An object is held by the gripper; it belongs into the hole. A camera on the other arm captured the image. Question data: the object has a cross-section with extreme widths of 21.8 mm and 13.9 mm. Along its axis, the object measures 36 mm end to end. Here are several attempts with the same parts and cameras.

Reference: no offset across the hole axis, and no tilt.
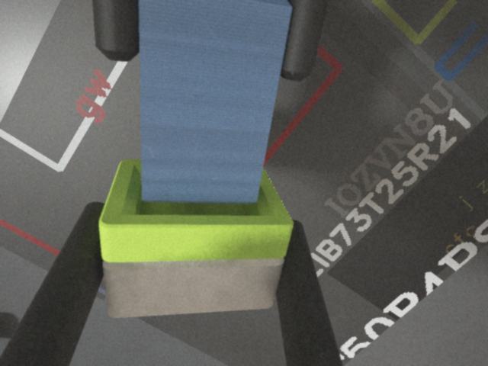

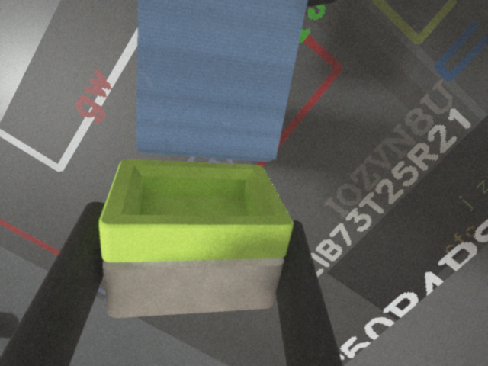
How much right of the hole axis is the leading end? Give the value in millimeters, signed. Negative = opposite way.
0.5
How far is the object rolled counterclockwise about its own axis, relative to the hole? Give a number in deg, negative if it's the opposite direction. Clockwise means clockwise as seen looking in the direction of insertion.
0
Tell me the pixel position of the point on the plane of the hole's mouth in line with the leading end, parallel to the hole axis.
[200, 203]
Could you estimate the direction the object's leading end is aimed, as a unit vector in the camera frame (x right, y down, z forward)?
[-0.15, 0.90, 0.40]

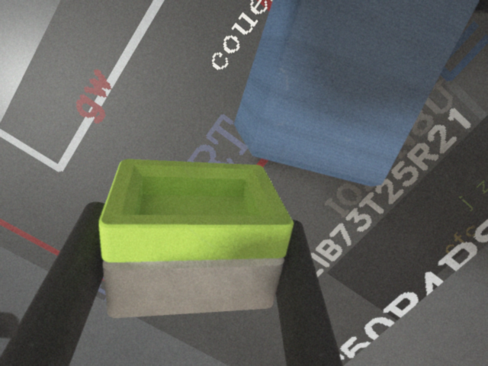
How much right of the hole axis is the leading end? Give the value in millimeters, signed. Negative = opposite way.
17.8
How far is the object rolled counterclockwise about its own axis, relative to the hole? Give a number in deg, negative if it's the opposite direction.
-1
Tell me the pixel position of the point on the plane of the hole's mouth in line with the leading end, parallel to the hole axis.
[284, 227]
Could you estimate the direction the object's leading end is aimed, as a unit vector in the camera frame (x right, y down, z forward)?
[-0.31, 0.88, 0.35]

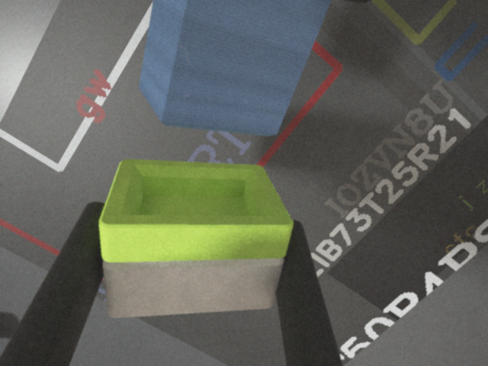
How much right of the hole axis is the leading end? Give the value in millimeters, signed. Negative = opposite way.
0.6
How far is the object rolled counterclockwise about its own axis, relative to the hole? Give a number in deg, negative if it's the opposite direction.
19
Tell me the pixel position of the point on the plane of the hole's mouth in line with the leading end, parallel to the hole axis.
[201, 194]
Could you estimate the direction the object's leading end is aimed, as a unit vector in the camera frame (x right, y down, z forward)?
[-0.32, 0.82, 0.47]

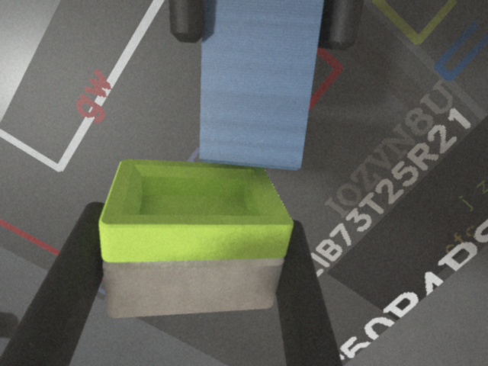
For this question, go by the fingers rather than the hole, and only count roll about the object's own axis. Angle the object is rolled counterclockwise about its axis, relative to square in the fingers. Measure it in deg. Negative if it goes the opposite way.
-16
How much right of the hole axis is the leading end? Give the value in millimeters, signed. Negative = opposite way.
10.8
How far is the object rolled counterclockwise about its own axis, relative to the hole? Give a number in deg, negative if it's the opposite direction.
-17
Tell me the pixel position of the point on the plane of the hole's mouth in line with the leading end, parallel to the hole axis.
[249, 173]
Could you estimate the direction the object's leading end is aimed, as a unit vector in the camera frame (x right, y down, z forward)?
[-0.07, 0.94, 0.34]

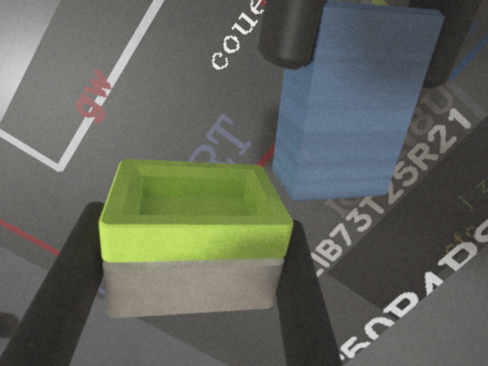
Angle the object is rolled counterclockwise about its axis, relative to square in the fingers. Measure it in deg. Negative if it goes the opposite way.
-2
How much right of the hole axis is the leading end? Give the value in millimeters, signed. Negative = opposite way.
27.2
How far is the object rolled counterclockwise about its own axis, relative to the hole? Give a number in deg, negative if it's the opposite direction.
2
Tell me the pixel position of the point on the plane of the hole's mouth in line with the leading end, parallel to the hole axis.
[323, 191]
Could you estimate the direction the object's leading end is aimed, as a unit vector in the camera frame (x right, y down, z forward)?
[-0.07, 0.88, 0.48]

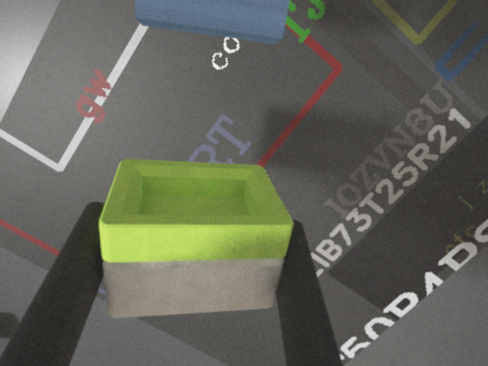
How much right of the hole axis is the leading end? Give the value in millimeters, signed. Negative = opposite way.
-0.6
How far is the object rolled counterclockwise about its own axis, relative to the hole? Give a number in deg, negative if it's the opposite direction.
0
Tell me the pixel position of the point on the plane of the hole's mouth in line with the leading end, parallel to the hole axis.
[196, 187]
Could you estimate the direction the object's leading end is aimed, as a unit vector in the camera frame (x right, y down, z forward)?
[-0.14, 0.88, 0.46]

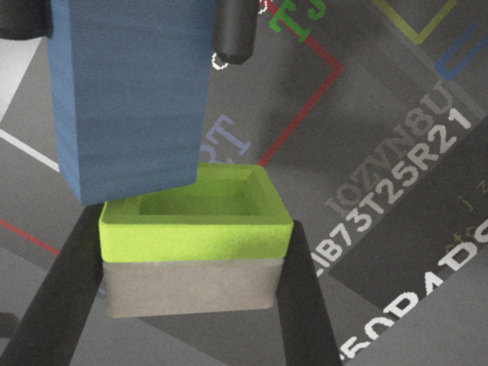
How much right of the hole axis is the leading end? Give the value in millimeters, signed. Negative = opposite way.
-13.8
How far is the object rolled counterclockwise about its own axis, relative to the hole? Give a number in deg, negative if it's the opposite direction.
29
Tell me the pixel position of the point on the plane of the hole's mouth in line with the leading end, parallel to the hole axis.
[130, 186]
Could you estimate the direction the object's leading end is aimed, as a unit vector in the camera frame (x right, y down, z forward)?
[-0.18, 0.87, 0.45]
